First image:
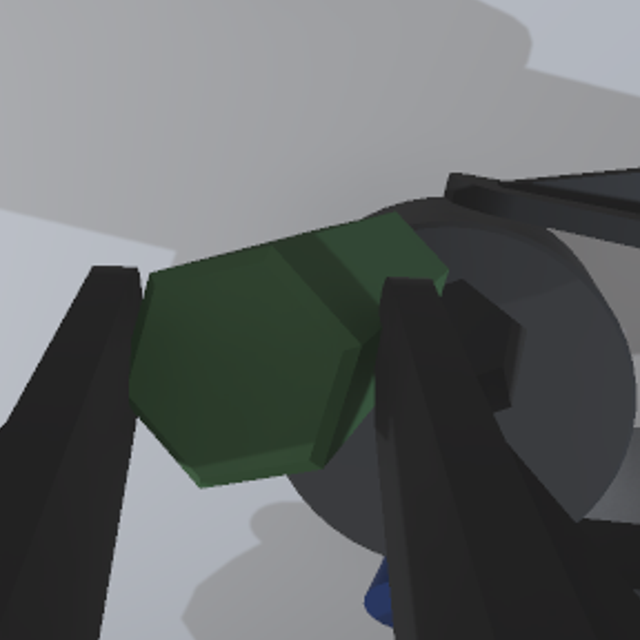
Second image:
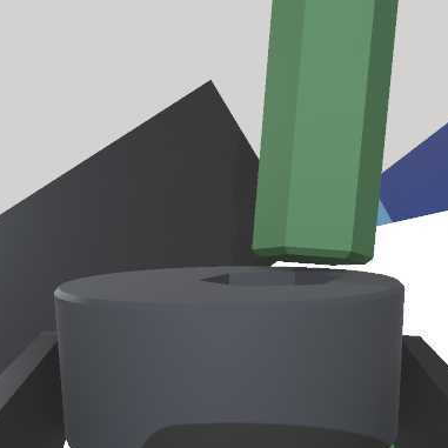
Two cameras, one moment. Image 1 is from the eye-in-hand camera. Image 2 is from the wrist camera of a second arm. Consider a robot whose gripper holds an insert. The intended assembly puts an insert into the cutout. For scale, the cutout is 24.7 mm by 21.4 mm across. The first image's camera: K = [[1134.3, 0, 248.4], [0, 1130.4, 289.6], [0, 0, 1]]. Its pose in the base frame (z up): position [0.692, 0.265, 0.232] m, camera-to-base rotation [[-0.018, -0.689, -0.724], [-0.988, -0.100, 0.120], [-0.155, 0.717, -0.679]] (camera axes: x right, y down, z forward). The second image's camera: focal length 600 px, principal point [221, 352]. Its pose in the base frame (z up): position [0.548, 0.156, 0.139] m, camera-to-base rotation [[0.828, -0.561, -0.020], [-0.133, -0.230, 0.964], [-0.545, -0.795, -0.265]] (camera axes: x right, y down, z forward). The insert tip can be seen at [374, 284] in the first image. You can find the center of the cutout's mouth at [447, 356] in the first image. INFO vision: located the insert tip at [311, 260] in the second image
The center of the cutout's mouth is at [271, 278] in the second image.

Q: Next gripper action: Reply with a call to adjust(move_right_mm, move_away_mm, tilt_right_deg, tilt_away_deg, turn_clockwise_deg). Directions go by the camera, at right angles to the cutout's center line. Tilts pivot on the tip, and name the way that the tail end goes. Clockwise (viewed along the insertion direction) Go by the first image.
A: adjust(11.5, 11.1, 7, 7, -8)

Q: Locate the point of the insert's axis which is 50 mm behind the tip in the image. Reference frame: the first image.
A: [295, 332]

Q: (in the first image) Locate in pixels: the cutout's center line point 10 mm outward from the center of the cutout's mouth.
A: [449, 377]

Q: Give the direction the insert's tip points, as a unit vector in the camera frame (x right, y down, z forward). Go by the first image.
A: [0.27, -0.11, 0.96]

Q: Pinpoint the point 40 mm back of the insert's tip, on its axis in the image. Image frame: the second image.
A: [331, 41]

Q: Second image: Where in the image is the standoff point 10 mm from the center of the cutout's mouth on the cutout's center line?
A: [271, 217]

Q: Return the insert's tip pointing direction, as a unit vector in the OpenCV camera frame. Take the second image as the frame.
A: [-0.08, 0.99, 0.08]

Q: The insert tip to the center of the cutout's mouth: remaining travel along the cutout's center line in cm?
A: 0.2 cm

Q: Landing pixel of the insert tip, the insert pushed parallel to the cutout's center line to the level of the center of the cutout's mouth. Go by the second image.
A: [311, 270]

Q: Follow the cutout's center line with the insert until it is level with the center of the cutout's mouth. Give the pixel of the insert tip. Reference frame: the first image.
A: [374, 281]
